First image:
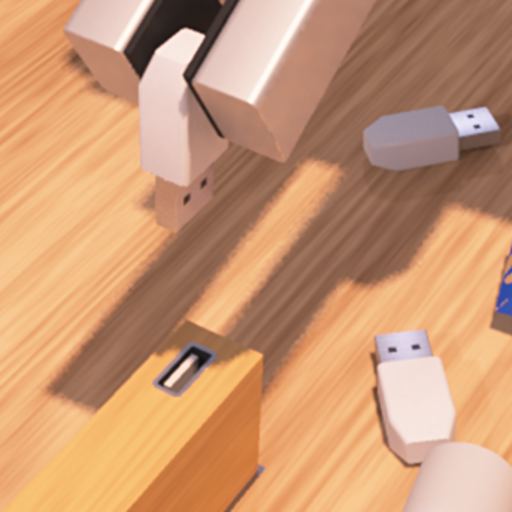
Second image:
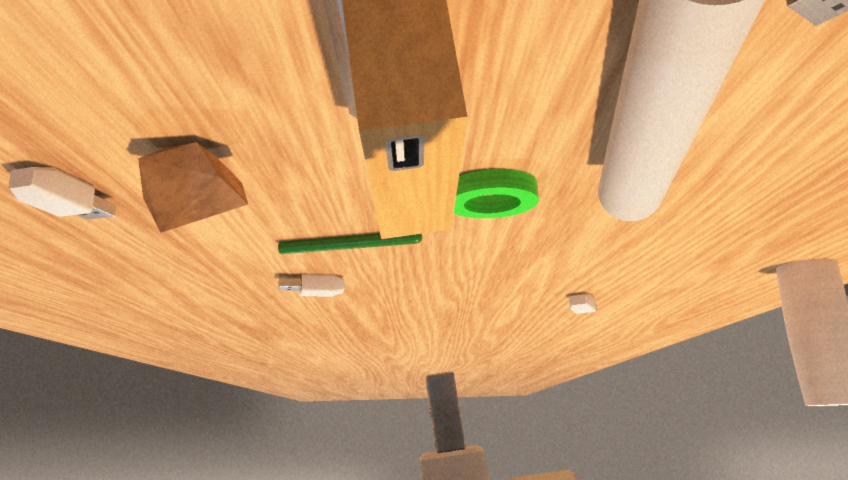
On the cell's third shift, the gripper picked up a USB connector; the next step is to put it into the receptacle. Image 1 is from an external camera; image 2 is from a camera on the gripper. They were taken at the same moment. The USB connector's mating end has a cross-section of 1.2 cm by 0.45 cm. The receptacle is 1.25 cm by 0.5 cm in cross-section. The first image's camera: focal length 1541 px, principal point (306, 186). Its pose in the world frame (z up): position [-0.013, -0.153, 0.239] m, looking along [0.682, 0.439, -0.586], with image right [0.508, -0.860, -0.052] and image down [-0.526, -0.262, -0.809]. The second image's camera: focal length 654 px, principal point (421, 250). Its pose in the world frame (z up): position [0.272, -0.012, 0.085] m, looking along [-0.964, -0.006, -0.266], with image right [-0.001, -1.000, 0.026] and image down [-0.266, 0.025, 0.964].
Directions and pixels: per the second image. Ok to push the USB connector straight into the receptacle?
Yes. It's lined up and straight, so push it straight in.
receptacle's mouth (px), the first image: (184, 369)
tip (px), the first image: (184, 211)
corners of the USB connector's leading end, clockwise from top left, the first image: (155, 224), (193, 188), (213, 197), (176, 234)
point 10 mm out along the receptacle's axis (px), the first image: (184, 332)
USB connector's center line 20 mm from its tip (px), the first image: (184, 121)
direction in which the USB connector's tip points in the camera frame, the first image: [-0.05, 0.77, 0.63]
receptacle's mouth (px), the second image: (405, 154)
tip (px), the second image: (438, 375)
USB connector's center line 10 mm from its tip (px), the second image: (448, 437)
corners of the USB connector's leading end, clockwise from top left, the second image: (425, 374), (453, 370), (450, 376), (425, 380)
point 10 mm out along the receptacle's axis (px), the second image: (413, 205)
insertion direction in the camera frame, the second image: [-0.14, -0.95, 0.26]
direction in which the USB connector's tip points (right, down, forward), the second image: [-0.14, -0.95, 0.26]
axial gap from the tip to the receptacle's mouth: 40 mm
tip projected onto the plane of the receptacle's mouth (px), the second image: (405, 154)
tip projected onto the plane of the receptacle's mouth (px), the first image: (184, 369)
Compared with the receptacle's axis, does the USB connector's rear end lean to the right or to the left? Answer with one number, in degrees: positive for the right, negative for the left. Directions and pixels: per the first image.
0
